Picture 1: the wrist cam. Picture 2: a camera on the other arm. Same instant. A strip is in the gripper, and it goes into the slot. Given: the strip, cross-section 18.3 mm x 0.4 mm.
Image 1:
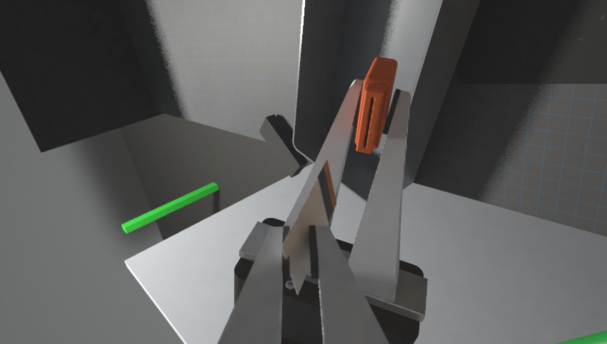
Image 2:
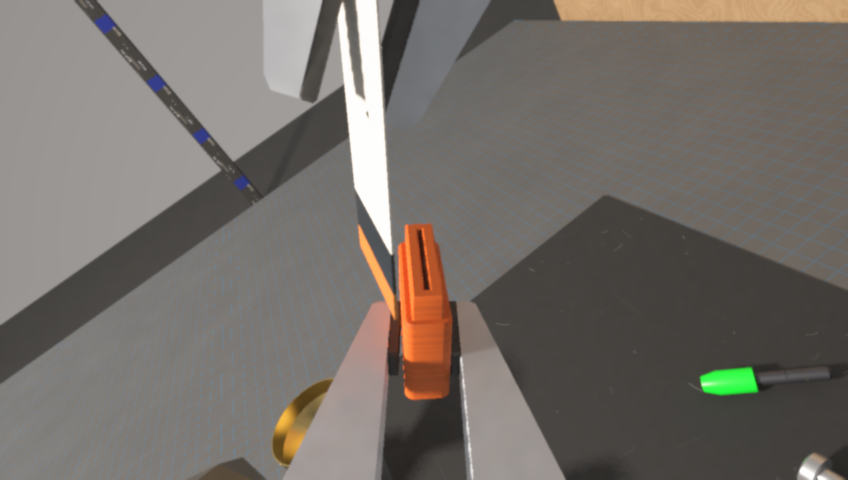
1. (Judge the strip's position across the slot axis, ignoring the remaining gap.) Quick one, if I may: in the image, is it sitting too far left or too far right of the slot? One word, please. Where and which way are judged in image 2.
left
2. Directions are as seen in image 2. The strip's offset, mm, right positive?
-7.3 mm
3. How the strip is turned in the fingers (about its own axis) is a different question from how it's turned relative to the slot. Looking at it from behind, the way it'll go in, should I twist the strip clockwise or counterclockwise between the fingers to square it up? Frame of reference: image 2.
clockwise
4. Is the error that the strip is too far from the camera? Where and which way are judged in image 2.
No
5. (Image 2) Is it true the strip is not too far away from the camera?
Yes
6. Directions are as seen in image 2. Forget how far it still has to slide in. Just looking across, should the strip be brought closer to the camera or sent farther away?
farther away
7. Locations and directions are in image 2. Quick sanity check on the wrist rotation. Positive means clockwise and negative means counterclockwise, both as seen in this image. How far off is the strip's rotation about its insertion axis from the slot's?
-15°
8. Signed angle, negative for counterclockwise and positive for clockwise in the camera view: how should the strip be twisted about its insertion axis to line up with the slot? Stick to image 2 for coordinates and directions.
15°
